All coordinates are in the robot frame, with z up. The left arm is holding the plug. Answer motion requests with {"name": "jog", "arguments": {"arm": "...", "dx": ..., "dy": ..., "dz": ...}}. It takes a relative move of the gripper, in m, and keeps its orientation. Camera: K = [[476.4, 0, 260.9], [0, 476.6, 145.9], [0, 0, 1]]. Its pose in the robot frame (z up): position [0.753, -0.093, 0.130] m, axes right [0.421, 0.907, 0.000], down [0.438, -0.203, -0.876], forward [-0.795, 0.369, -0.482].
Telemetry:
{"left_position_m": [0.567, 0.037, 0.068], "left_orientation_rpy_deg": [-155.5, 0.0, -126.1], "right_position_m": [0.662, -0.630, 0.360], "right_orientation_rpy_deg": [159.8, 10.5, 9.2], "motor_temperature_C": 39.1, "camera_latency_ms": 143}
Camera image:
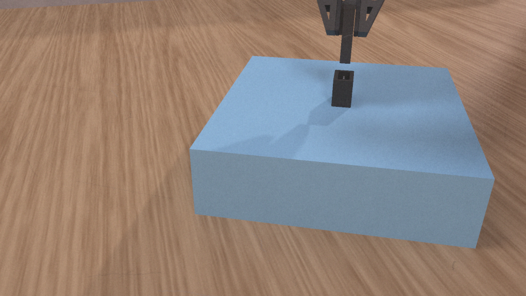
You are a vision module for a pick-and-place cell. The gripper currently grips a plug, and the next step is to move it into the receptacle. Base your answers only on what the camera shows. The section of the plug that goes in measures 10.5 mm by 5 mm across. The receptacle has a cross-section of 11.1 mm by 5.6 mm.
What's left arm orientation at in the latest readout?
[-155.5, 0.0, -126.1]

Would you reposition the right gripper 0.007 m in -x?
{"name": "jog", "arguments": {"arm": "right", "dx": -0.007, "dy": 0.000, "dz": 0.000}}
